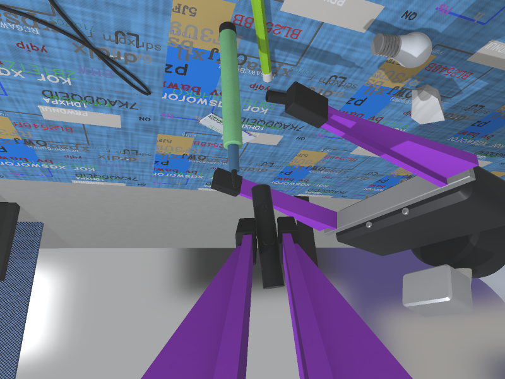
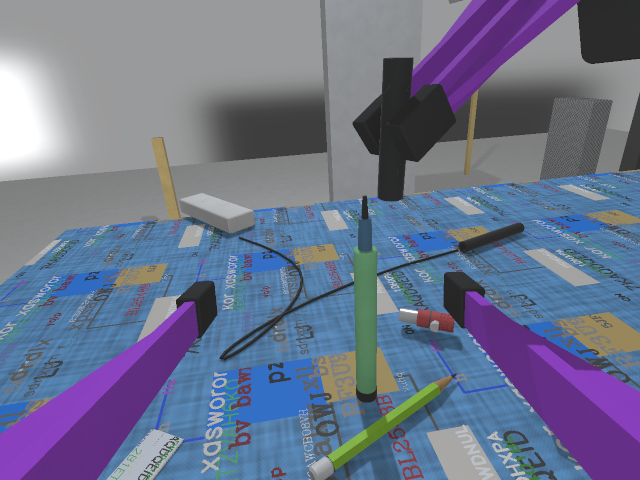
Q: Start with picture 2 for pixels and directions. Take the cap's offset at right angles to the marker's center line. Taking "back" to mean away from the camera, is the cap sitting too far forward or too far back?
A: too far forward
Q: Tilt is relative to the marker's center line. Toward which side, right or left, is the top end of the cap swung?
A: right
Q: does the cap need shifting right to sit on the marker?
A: no
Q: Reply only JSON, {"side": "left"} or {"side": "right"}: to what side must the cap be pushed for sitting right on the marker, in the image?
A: {"side": "left"}
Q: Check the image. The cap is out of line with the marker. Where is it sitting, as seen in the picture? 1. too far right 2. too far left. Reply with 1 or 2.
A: 1
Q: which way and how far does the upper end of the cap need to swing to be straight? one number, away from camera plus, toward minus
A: +2°
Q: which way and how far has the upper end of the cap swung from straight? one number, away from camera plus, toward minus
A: -2°
